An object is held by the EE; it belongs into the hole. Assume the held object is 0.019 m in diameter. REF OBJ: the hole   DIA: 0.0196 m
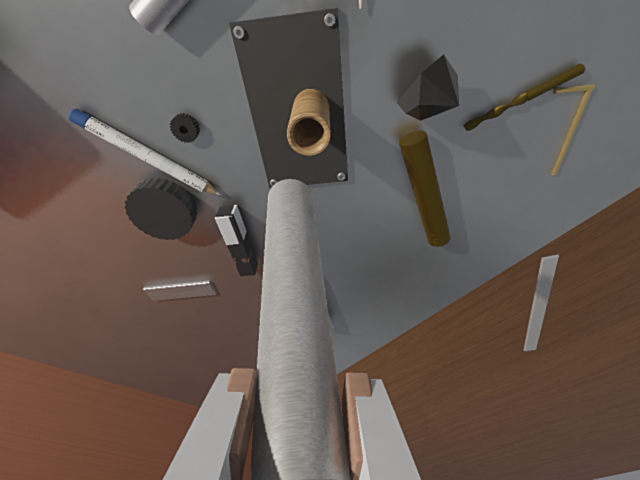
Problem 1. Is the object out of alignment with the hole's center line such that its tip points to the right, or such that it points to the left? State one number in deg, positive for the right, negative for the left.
-6

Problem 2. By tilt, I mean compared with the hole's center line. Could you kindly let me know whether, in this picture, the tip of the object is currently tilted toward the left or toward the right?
The tip is tilted toward the left.

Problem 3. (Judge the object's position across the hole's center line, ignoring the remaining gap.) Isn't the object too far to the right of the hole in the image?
No

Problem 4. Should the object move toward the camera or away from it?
toward

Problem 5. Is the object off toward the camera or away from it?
away

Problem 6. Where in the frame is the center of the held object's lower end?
(290, 198)

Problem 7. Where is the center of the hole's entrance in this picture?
(308, 135)

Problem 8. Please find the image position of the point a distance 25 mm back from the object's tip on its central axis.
(291, 235)

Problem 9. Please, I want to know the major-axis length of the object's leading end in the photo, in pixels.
44 px

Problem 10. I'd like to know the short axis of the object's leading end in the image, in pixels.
37 px

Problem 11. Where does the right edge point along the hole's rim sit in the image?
(324, 137)

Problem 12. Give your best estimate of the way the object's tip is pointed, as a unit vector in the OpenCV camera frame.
[-0.09, -0.64, 0.76]

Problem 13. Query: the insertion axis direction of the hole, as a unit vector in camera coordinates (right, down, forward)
[0.01, -0.64, 0.77]

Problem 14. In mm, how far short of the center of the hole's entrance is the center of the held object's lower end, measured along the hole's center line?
71.0 mm

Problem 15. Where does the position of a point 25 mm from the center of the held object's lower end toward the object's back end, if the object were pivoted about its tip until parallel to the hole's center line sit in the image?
(284, 235)

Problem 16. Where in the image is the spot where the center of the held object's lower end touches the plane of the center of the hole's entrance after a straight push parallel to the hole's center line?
(299, 136)
